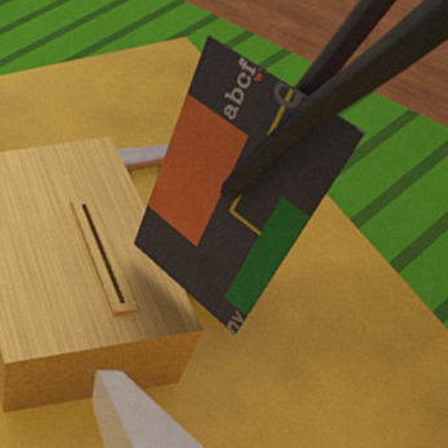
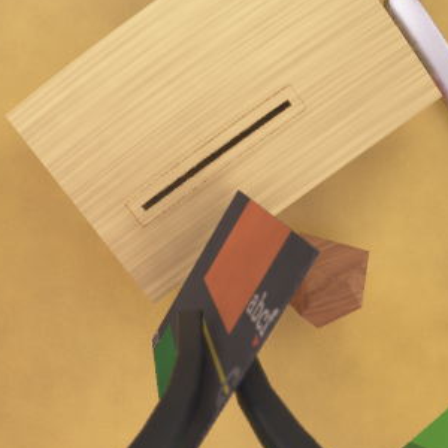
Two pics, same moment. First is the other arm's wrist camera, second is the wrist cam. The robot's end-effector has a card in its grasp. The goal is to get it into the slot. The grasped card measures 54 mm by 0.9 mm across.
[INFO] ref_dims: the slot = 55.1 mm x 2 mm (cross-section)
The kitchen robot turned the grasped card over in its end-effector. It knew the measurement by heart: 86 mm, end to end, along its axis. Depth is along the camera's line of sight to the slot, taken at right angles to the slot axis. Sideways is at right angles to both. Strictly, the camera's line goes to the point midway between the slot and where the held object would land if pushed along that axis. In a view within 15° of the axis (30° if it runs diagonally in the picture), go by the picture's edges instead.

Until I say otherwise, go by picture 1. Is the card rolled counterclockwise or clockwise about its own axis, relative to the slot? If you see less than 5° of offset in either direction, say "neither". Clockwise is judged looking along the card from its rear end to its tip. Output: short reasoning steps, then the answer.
Across its tip, its midline runs from [136, 245] to [232, 332]
Matched to the slot, that would run from [158, 239] to [207, 340]
So it's rolled about 24° counterclockwise
Answer: counterclockwise
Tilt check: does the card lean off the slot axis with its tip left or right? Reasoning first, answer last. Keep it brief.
Tip at [181, 286]
50 mm back along its center line: [231, 184]
If it were straight, that would be at [220, 186]
The difference has a component of 10.4 px right
At about 3.3 px/mm, that's 10.4 / 3.3 = 3.2 mm
Its rear end leans asin(3.2 / 50) = 4° that way, so its tip points left
Answer: left
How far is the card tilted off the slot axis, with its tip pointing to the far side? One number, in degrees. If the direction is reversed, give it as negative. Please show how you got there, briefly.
Tip at [181, 286]
50 mm back along its center line: [231, 184]
If it were straight, that would be at [220, 186]
The difference has a component of 5.5 px to the far side
At about 2.09 px/mm, that's 5.5 / 2.09 = 2.6 mm
Its rear end leans asin(2.6 / 50) = 3° that way, so its tip points to the near side
Answer: -3
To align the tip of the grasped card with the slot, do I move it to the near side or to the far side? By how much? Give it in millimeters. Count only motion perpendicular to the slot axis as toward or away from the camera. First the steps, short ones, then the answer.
Tip at [181, 286], slot at [102, 250]
Gap along the axis ≈ 1.5 mm
Pushed straight in, it lands at [180, 289]
Its miss has a component of 19.4 px to the near side
Scale that way ≈ 1.9 px/mm
Offset = 19.4 / 1.9 = 10.2 mm
Answer: 10.2 mm to the far side
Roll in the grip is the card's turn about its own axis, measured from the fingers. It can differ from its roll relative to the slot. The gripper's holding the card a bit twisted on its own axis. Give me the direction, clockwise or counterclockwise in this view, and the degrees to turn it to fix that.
Counterclockwise, 31°
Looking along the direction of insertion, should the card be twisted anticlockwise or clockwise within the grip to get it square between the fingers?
anticlockwise
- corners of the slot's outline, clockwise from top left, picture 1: [81, 204], [86, 204], [125, 301], [120, 302]
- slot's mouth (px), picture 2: [216, 154]
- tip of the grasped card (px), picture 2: [195, 266]
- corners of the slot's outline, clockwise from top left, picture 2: [142, 205], [286, 100], [290, 105], [146, 210]
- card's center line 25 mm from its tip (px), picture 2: [204, 288]
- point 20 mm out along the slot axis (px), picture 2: [221, 155]
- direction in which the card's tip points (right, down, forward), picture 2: [-0.10, -0.34, 0.93]
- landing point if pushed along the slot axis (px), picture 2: [194, 265]
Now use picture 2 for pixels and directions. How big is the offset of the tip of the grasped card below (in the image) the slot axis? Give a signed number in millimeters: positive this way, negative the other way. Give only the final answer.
34.2
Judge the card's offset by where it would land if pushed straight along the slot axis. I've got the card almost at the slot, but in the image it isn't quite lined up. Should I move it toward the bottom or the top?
top
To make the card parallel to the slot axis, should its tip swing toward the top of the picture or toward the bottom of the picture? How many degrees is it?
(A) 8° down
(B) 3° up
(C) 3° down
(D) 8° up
C
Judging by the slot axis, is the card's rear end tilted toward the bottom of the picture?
yes
